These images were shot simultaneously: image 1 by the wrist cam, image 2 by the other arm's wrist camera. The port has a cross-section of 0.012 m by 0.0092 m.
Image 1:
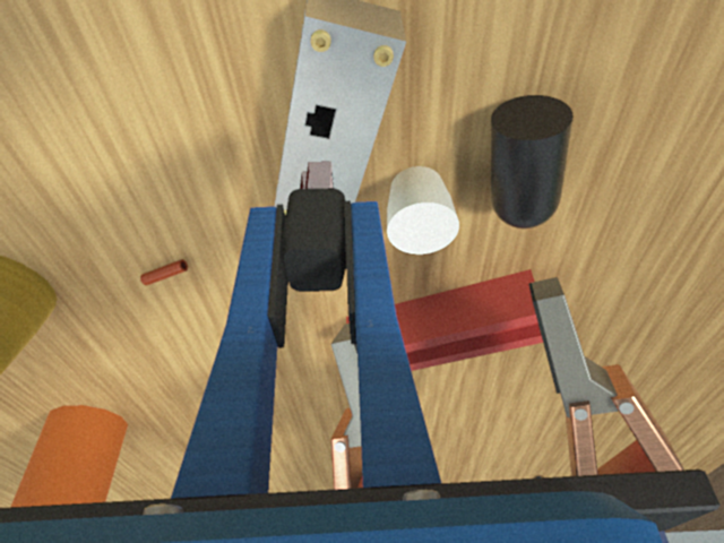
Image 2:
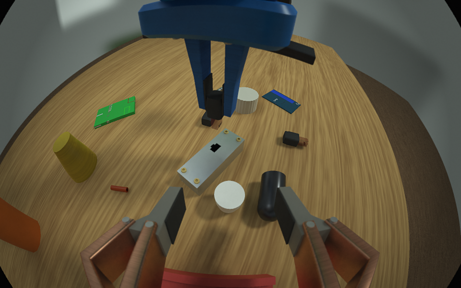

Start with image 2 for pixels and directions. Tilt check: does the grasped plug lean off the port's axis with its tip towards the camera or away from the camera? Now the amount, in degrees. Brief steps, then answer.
If it were straight, the grasped plug would be seen about 46° from end-on
It's seen about 48° from end-on
Its rear end leans 48 - 46 = 2° away from the camera, so its tip points towards the camera
So: 2 degrees towards

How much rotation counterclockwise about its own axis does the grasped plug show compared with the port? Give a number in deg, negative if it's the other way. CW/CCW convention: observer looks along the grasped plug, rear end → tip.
16

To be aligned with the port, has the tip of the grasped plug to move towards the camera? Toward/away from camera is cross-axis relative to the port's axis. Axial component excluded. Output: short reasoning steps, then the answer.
Image 2: tip at x=217, y=125, port at x=215, y=147
Image 1: tip at x=321, y=177, port at x=322, y=122
Let g be the gap along the axis, d the offset away from image 2's camera, and s the offset to the right in image 2
s ≈ 2.0 mm
In image 2 it looks 22.2 mm out along the axis: 0.62 g + 0.79 d - 0.01 s = 22.2
In image 1 it looks 15.4 mm out along the axis: 0.54 g - 0.71 d - 0.46 s = 15.4
Solving: g = 33.1 mm, d = 2.2 mm
So: yes

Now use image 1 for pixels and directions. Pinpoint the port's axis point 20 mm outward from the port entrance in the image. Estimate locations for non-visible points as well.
x=321, y=158

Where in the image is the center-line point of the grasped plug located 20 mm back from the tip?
x=317, y=224

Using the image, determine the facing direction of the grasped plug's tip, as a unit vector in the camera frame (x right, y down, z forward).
[0.00, -0.74, 0.67]

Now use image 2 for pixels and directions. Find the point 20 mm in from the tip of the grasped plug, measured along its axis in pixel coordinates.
x=216, y=109

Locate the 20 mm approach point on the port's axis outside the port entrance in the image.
x=215, y=136

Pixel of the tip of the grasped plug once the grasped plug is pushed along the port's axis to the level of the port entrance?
x=217, y=146

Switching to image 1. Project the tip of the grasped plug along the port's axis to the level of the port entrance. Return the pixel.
x=324, y=114

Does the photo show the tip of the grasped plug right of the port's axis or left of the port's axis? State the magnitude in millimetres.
0.5 mm right

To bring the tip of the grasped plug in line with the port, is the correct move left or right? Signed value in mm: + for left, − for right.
0.5
